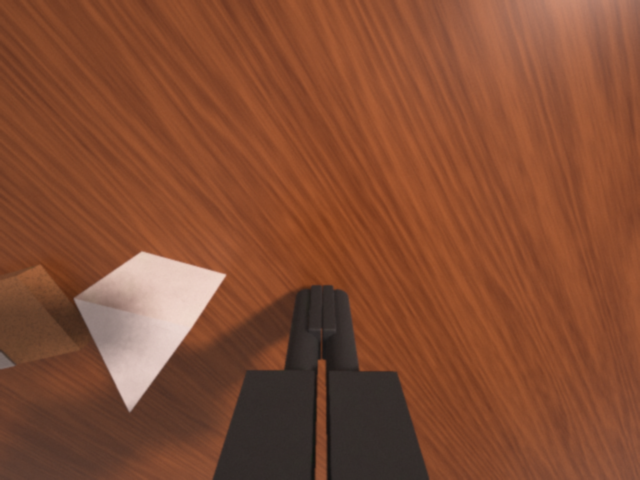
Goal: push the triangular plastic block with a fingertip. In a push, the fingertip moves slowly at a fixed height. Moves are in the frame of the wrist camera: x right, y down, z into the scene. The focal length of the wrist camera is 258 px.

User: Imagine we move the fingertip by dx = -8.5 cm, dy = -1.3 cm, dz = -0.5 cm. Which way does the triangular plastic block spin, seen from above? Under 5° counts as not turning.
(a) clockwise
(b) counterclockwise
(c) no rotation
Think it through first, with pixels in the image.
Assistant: The push goes from (322, 298) to (163, 275).
In the image, it goes mostly left.
The center of mass is at (160, 318). Projected to the push's height, it's at (176, 299).
The push's line passes above the center of mass.
Pushing left, above the center of mass, turns it counterclockwise.
Answer: b

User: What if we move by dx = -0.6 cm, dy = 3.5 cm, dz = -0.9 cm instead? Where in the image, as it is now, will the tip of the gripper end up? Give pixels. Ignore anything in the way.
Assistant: (310, 370)

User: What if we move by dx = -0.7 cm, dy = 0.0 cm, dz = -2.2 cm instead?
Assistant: (307, 308)
